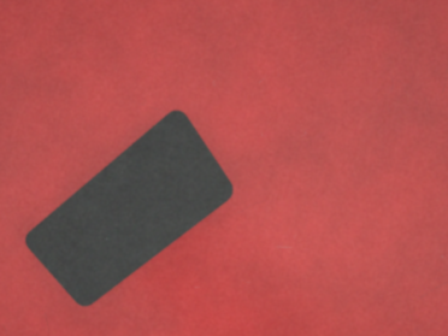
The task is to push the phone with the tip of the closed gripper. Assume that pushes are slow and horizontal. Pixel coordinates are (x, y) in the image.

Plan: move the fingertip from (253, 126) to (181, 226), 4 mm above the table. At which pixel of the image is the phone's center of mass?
(127, 216)

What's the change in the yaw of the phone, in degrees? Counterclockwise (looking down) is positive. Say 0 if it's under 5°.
-18
